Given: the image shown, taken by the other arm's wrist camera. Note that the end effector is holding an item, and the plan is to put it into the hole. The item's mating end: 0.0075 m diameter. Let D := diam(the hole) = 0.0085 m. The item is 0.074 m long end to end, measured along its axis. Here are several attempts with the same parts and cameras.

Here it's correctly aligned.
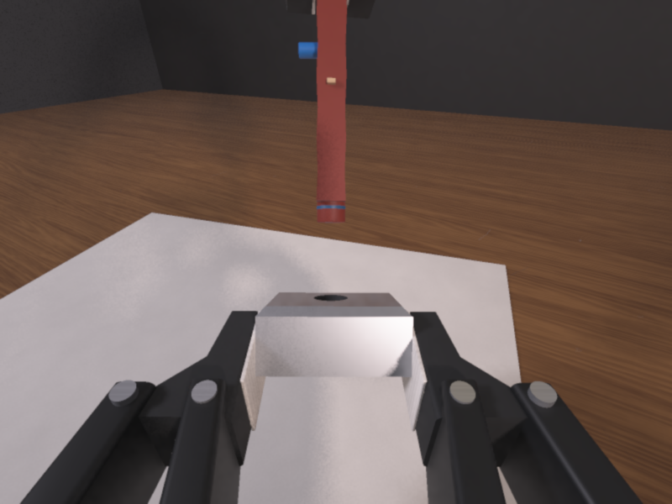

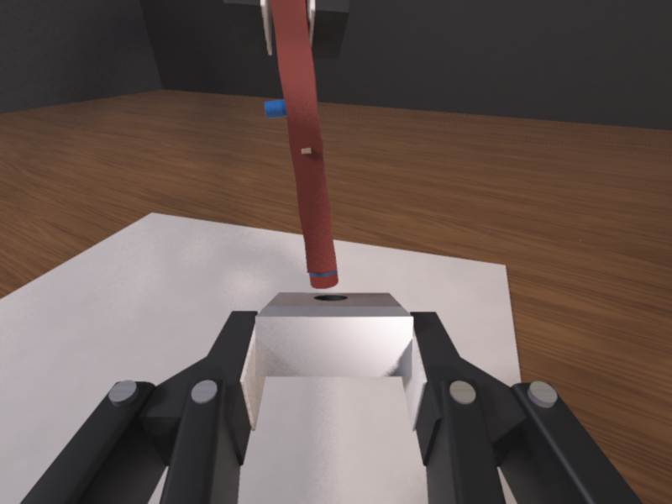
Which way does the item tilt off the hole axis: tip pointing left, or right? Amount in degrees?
6.8 degrees right

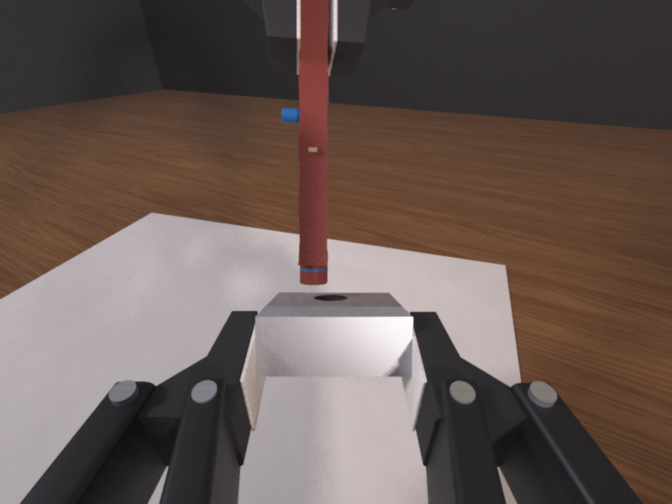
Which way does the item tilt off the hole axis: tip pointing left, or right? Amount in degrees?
0.2 degrees left

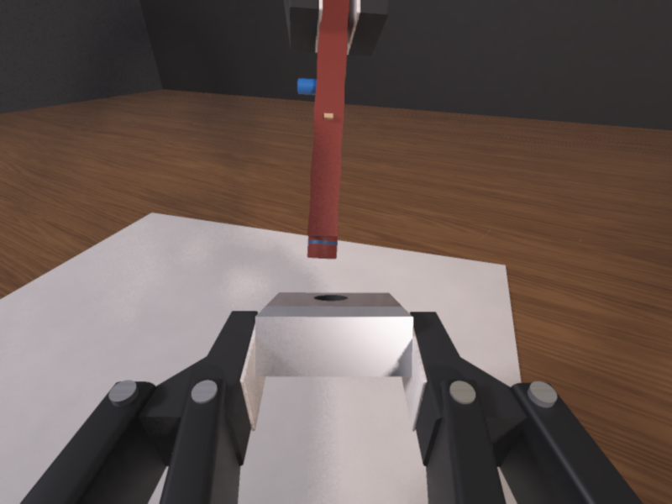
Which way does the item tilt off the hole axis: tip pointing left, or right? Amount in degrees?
2.8 degrees left

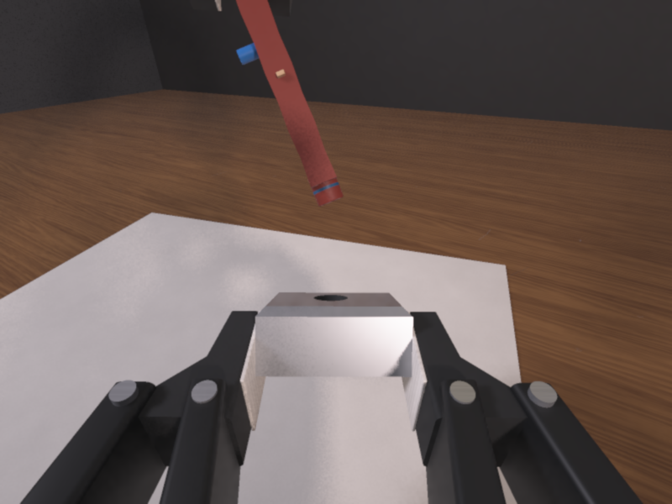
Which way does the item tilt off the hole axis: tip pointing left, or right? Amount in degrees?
22.2 degrees right

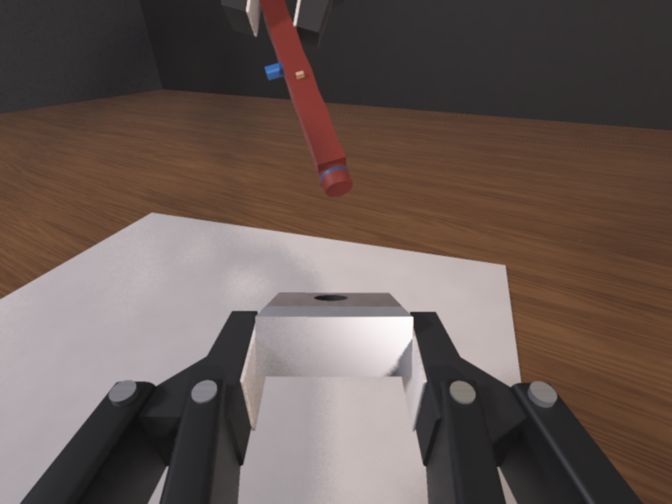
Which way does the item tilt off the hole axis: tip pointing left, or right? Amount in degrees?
17.7 degrees right

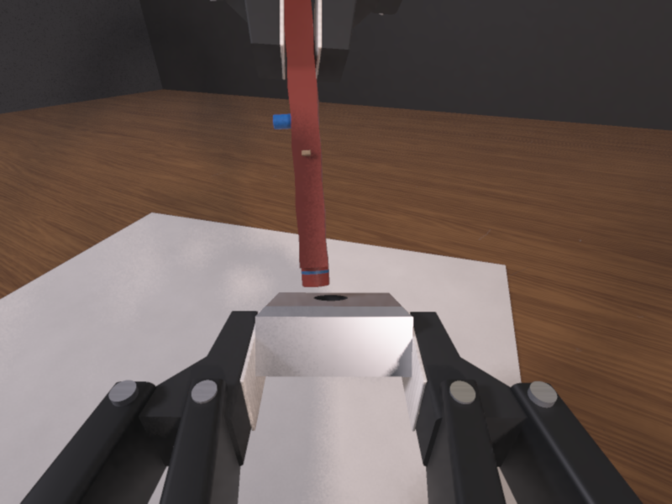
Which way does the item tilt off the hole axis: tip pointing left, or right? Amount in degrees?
3.7 degrees right
